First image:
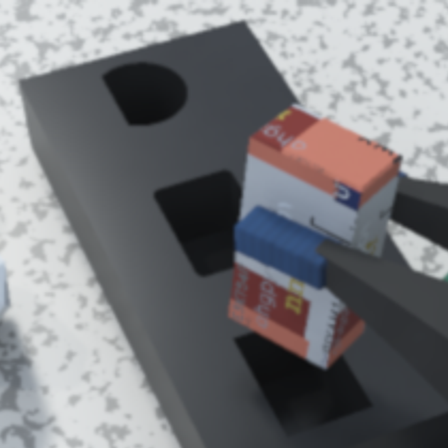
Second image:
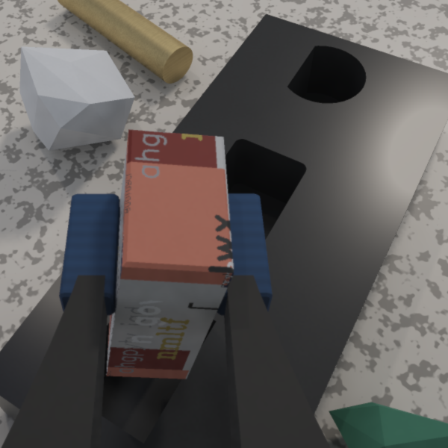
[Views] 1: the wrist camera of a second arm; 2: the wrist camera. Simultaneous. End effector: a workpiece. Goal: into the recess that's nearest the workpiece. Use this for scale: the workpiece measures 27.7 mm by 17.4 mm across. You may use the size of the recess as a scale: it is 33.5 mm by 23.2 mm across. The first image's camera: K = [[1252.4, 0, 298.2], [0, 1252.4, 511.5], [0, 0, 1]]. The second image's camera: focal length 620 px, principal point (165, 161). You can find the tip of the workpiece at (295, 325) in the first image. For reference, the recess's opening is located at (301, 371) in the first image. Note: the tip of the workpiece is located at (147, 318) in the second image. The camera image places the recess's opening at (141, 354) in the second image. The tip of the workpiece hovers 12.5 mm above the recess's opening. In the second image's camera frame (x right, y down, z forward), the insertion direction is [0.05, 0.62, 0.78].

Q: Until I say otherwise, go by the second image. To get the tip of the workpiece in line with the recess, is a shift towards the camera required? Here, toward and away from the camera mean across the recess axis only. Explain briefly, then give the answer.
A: The second image: bottom at (147, 318), recess at (141, 354)
The first image: bottom at (295, 325), recess at (301, 371)
Let g be the gap along the axis, d the offset away from the second image's camera, and s the offset to the right in the second image
s ≈ 3.2 mm
In the second image it looks 7.5 mm out along the axis: 0.37 g + 0.93 d - 0.03 s = 7.5
In the first image it looks 10.9 mm out along the axis: 0.62 g + 0.26 d + 0.74 s = 10.9
Solving: g = 12.4 mm, d = 3.2 mm
=> yes

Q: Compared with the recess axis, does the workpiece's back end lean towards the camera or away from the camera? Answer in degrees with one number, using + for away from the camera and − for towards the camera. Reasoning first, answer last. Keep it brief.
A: Bottom at (147, 318)
50 mm back along its center line: (177, 196)
If it were straight, that would be at (124, 192)
The difference has a component of 11.9 px towards the camera
At about 4.85 px/mm, that's 11.9 / 4.85 = 2.5 mm
Its back end leans asin(2.5 / 50) = 3° that way, so its bottom points away from the camera
=> -3

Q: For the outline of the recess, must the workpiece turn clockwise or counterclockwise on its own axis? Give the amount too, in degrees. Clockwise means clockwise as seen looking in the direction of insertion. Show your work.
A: Across its bottom, its midline runs from (112, 316) to (182, 319)
Matched to the recess, that would run from (118, 299) to (177, 337)
So it's rolled about 32° counterclockwise
=> 32° clockwise

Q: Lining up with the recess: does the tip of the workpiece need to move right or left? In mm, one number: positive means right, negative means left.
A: -3.2

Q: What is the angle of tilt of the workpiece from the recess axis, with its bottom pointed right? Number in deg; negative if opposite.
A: -10

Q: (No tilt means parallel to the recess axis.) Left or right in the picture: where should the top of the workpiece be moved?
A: Left
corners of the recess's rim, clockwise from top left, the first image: (232, 338), (315, 310), (373, 406), (287, 437)
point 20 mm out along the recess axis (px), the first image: (304, 318)
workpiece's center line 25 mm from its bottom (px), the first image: (310, 242)
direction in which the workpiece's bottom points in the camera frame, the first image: [-0.13, 0.64, 0.76]
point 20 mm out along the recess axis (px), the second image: (133, 320)
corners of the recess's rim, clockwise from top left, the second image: (139, 279), (216, 321), (143, 443), (61, 389)
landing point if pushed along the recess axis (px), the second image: (151, 339)
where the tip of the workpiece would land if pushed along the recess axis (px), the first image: (294, 358)

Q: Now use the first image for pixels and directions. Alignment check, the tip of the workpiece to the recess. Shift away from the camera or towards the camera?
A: towards
